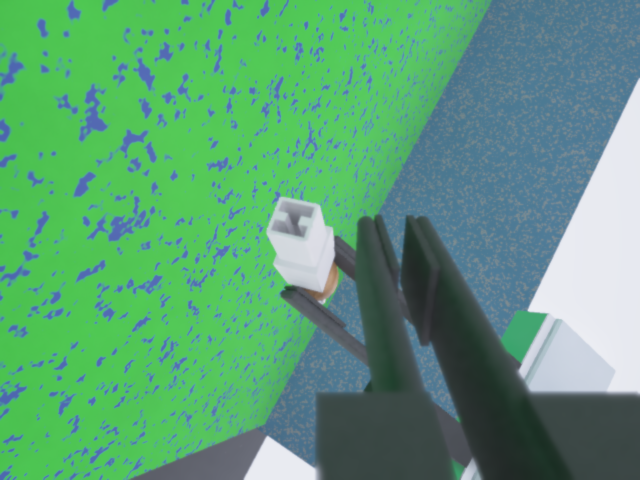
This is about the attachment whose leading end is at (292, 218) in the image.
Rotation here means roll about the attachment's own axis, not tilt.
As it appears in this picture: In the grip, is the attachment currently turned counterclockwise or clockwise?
counterclockwise
